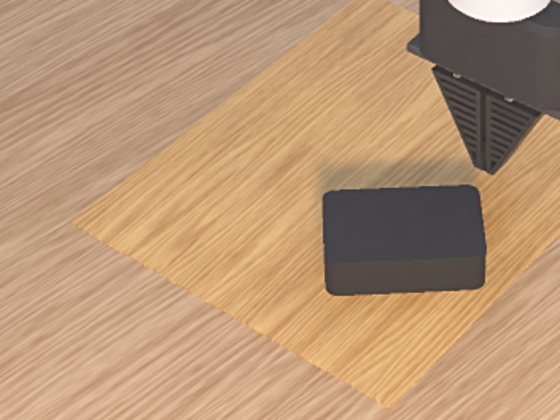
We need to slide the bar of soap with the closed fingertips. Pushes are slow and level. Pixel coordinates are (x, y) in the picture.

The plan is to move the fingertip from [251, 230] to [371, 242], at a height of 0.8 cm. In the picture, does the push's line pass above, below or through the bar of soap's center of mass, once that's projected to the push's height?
Through it

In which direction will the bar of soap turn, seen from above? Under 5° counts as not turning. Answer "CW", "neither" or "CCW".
neither
